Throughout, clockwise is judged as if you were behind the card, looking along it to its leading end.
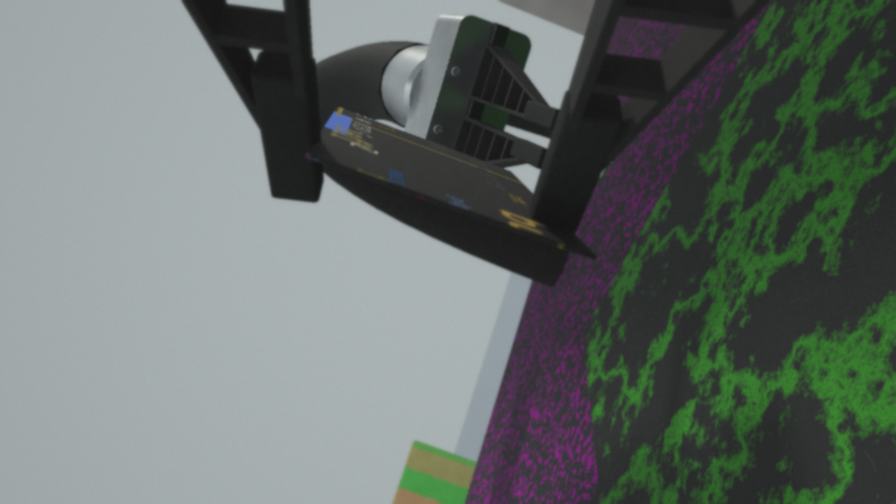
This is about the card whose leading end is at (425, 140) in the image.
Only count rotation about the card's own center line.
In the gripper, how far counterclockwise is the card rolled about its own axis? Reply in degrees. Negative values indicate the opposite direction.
-14
